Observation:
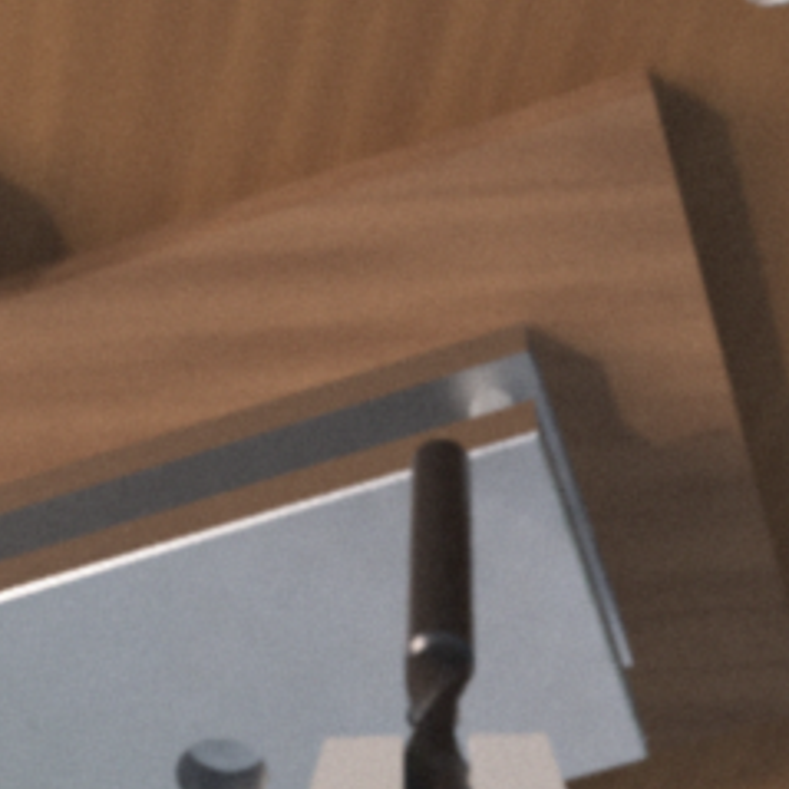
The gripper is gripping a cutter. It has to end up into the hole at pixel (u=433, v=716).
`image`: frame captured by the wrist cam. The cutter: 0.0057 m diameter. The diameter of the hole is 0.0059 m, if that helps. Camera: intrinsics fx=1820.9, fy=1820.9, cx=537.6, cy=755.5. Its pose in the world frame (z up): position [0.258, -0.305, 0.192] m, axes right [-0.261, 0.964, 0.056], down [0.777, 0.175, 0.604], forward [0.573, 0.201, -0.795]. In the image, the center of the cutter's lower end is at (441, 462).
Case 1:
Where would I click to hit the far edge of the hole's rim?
(434, 738)
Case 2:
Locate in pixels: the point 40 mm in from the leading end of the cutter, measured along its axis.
(439, 714)
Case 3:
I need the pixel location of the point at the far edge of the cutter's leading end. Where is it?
(442, 484)
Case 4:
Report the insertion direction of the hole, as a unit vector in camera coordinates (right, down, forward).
[-0.06, -0.60, 0.79]
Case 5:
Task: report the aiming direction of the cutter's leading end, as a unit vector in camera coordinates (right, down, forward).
[-0.04, -0.61, 0.79]
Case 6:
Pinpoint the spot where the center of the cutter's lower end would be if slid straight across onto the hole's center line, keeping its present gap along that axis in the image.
(434, 740)
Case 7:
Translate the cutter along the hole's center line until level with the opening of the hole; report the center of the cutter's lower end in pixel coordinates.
(440, 441)
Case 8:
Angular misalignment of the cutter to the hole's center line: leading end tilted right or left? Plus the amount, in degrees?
Right, 1 degree
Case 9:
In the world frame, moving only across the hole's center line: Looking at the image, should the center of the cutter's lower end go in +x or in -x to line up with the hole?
+x
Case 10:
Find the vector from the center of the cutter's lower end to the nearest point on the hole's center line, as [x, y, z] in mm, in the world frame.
[31.9, 6.8, 0.0]
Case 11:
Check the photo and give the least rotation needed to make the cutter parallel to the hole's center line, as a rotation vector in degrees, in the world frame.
[-1, -1, 0]
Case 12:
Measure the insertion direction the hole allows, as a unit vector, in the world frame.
[0.00, 0.00, -1.00]
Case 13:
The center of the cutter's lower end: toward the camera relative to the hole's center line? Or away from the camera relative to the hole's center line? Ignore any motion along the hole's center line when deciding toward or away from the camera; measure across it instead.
Toward
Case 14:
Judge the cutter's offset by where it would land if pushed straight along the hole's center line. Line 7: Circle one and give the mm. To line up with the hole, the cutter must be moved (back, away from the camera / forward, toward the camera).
Back, away from the camera, 33 mm
